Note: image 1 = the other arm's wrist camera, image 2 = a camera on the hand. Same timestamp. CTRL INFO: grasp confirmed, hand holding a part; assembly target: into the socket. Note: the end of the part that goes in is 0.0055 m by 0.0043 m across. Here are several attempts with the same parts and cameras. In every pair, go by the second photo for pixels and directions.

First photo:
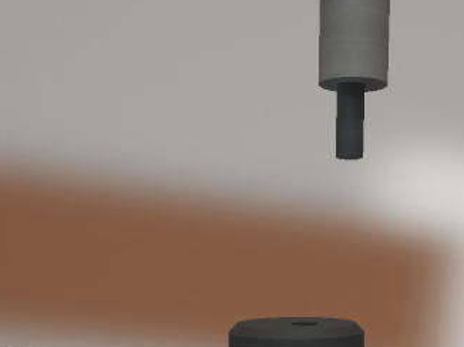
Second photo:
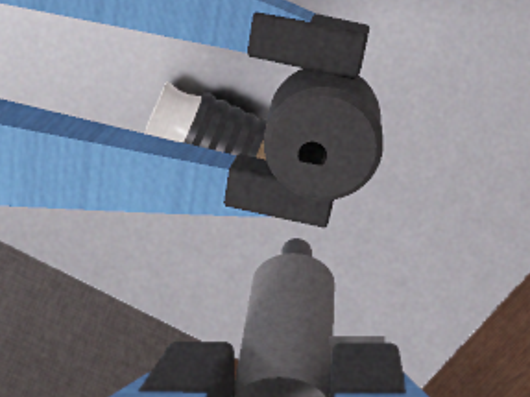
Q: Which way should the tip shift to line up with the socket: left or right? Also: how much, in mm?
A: right, 1 mm

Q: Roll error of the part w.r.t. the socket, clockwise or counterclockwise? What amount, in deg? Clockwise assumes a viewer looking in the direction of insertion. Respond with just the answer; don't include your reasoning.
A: counterclockwise, 11 degrees

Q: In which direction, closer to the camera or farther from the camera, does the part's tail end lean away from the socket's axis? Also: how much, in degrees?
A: farther, 1 degree

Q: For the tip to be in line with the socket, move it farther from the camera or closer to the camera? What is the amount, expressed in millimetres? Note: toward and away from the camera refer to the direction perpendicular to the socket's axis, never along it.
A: closer, 8 mm
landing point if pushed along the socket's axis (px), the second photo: [302, 190]

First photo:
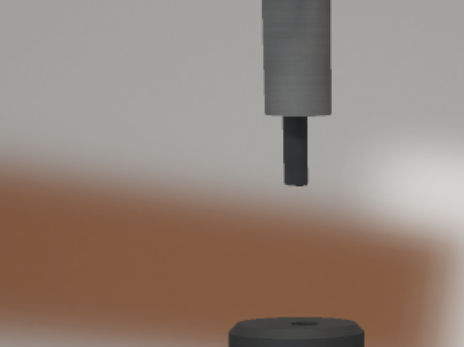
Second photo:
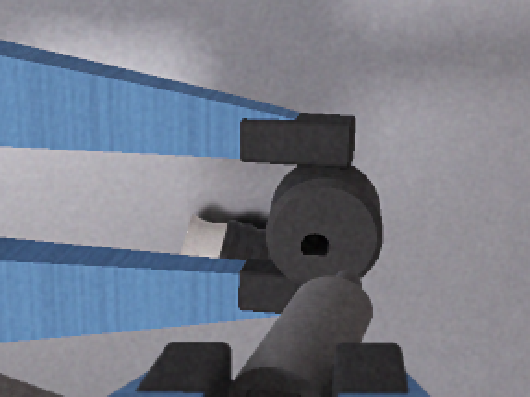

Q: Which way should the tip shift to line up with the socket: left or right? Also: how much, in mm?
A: left, 7 mm

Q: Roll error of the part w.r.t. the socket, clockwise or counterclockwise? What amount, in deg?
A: counterclockwise, 2 degrees

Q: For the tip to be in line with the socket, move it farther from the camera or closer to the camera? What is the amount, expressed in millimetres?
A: farther, 2 mm
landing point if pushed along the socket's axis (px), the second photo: [347, 240]

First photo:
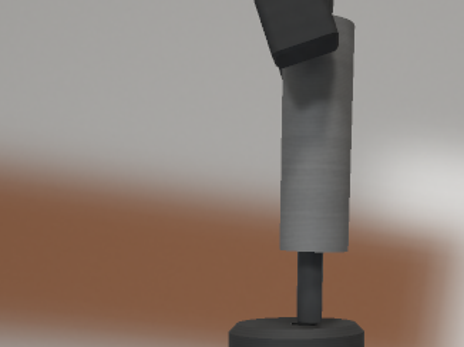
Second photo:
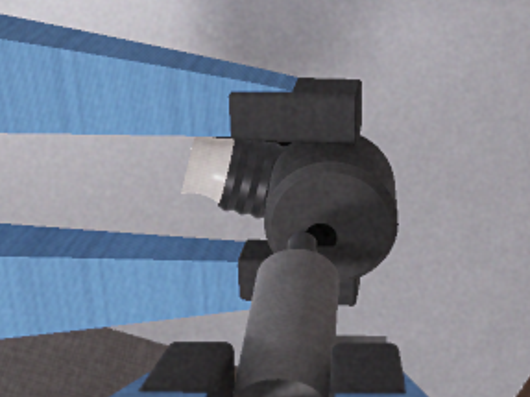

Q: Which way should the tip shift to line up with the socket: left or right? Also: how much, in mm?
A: right, 3 mm

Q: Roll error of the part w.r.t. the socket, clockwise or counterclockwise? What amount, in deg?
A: 0 degrees

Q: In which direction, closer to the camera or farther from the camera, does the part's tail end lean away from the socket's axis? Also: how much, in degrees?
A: farther, 2 degrees

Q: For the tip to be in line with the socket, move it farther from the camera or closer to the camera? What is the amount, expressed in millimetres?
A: closer, 1 mm
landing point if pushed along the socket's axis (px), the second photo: [302, 242]

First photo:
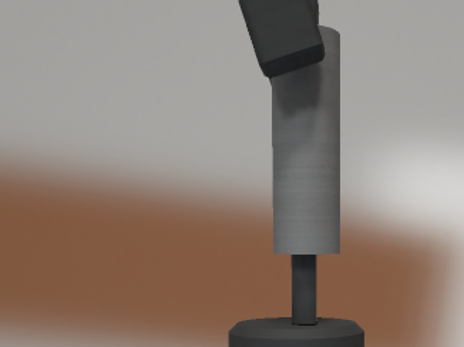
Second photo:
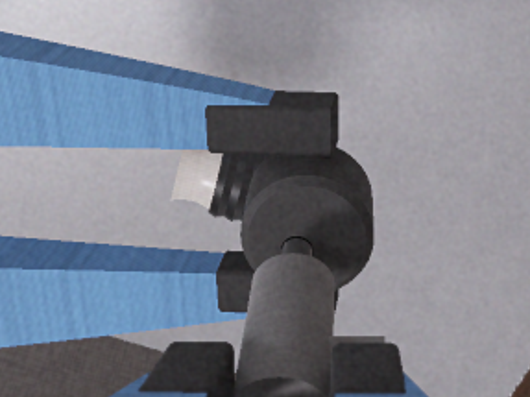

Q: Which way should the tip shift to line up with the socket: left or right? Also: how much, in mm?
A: 0 mm

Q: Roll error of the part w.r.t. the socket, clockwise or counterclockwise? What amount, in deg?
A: 0 degrees

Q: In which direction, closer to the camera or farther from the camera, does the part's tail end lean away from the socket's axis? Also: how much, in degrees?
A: 0 degrees

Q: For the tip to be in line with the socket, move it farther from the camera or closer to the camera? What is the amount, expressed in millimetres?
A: 0 mm
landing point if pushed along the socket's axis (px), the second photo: [297, 250]

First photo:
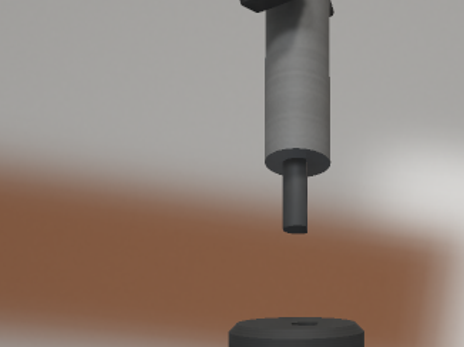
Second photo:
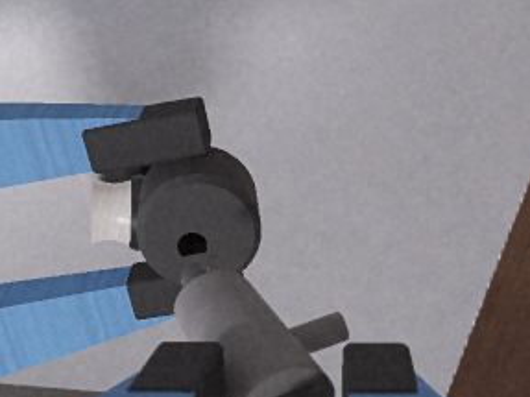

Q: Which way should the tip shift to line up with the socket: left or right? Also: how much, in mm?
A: 0 mm

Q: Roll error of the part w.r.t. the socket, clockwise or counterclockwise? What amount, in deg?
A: 0 degrees

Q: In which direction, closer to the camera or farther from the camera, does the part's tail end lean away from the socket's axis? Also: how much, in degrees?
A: closer, 4 degrees

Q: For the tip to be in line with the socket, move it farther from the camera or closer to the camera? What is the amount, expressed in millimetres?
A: farther, 2 mm
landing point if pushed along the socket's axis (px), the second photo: [194, 238]

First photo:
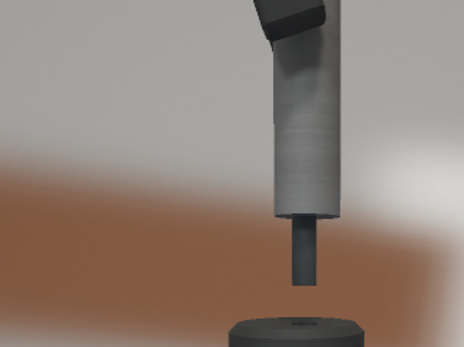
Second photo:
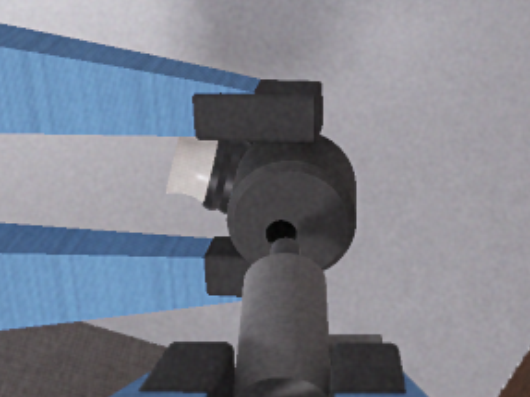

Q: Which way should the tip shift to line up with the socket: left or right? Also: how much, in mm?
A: left, 1 mm

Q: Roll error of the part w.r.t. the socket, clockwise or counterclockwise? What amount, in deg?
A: 0 degrees

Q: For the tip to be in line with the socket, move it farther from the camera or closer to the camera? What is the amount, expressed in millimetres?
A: 0 mm
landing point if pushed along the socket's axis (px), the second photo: [287, 234]
